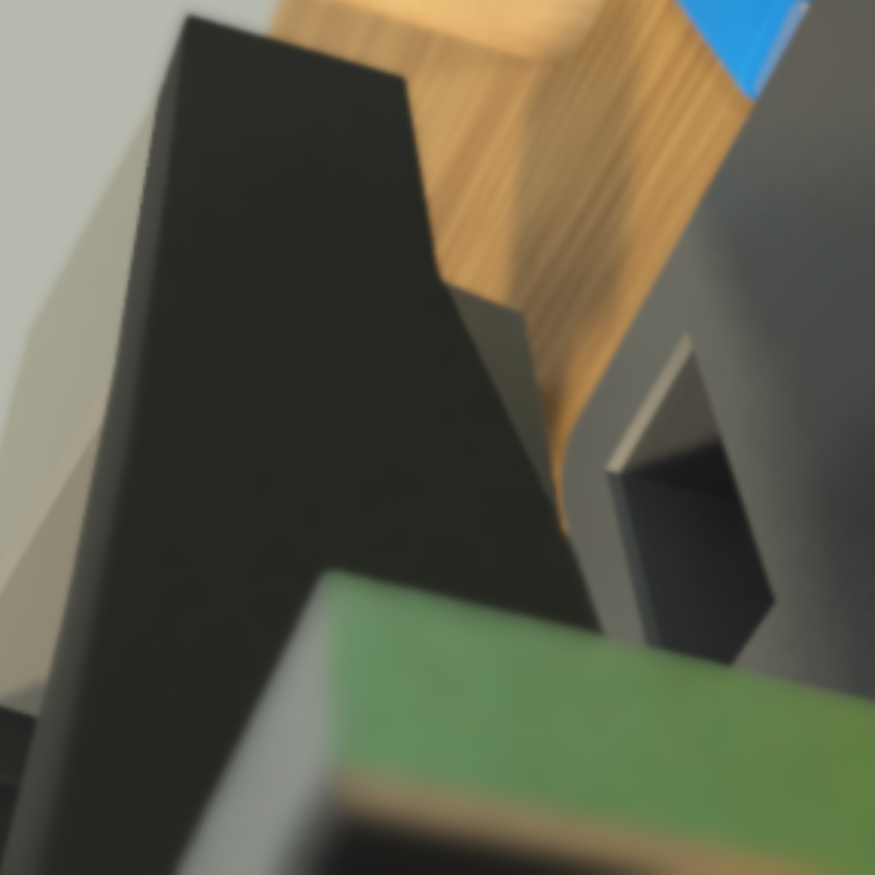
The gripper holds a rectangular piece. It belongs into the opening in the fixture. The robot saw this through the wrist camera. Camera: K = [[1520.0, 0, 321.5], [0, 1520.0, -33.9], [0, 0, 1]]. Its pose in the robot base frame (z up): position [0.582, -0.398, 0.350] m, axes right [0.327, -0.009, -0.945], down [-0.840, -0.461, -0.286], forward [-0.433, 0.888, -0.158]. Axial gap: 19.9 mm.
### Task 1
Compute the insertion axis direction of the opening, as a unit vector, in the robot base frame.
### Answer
[0.00, 0.00, -1.00]

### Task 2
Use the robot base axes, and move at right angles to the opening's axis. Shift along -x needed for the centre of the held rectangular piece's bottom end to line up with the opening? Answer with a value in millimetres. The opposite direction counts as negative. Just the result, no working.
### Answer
+3

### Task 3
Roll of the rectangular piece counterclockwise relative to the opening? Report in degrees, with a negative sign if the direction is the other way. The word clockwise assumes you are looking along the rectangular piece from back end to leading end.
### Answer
0

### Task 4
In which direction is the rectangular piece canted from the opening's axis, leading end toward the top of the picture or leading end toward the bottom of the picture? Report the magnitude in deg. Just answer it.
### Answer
6° down

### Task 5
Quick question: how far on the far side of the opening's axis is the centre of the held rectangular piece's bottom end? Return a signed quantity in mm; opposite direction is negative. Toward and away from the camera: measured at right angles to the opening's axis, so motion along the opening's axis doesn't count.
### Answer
-5

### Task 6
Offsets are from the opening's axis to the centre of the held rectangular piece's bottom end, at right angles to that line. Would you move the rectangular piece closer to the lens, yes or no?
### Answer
No

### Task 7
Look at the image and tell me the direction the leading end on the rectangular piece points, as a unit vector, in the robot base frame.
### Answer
[-0.14, -0.02, -0.99]

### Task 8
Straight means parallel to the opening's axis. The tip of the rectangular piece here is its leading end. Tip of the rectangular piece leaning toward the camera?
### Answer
No

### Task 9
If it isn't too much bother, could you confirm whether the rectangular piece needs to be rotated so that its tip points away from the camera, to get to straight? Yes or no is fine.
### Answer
No

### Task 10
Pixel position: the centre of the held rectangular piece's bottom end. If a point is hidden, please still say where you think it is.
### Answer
(506, 490)

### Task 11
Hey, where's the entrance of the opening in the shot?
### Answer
(679, 526)

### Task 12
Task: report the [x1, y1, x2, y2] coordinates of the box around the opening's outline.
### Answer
[610, 343, 767, 737]

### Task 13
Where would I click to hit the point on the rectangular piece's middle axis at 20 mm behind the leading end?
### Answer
(314, 415)

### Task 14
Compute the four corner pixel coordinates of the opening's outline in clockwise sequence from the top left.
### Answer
(684, 343), (767, 600), (673, 737), (610, 469)

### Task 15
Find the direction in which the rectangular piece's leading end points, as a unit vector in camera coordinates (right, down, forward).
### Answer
[0.89, 0.41, 0.20]

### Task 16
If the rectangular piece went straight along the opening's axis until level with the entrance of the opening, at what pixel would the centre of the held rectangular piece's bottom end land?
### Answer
(700, 539)
